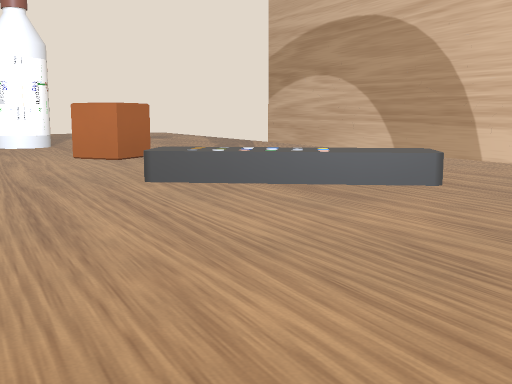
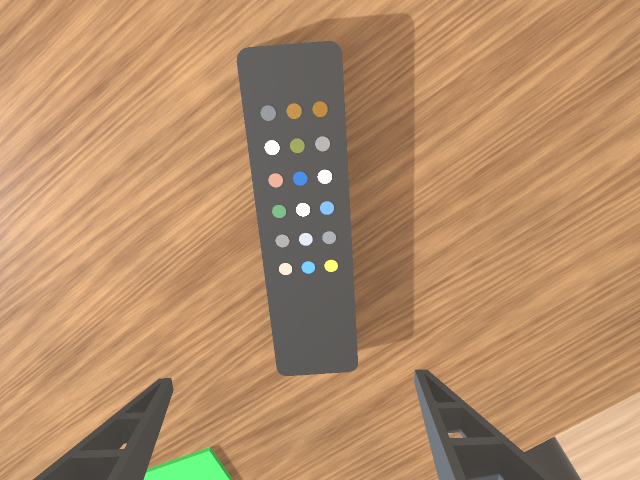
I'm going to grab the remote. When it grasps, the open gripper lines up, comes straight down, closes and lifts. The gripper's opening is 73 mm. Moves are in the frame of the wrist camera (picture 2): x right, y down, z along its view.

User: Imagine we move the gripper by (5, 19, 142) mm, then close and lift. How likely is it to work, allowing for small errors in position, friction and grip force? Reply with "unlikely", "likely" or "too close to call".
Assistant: likely

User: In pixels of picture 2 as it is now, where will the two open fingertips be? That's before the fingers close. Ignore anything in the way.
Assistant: (254, 344) and (376, 339)

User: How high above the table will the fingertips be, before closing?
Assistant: 4 mm
